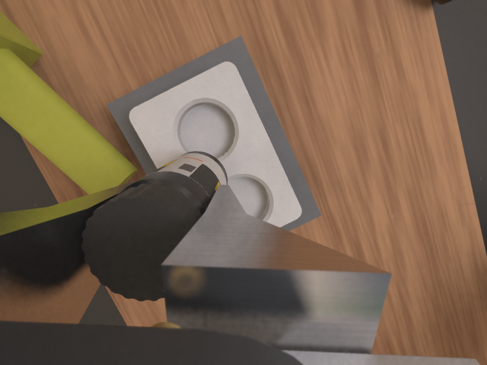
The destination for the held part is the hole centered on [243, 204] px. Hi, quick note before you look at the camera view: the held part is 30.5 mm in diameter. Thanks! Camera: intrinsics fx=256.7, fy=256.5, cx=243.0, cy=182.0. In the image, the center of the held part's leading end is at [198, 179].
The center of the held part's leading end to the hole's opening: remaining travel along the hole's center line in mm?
11 mm

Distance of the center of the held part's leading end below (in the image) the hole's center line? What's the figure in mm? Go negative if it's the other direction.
-16

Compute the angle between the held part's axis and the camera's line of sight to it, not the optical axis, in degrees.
19 degrees

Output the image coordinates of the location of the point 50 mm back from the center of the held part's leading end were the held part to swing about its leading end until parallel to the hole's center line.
[182, 206]

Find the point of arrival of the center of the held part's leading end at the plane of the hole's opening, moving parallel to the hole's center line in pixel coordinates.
[200, 176]

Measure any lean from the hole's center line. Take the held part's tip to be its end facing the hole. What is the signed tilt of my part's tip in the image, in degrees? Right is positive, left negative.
6°

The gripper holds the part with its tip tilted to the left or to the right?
The tip is tilted to the right.

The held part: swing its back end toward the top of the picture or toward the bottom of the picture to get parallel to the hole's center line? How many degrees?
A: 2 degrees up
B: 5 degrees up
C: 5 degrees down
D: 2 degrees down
B

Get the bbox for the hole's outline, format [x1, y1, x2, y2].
[215, 177, 270, 230]

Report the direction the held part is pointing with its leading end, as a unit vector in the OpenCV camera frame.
[0.04, -0.26, 0.96]

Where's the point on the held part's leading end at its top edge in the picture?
[197, 154]

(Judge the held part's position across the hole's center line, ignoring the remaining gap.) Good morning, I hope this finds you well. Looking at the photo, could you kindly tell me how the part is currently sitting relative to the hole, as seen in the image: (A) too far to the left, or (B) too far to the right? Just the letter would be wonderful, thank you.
A

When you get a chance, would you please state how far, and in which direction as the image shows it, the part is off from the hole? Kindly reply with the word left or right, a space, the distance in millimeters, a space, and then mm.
left 23 mm
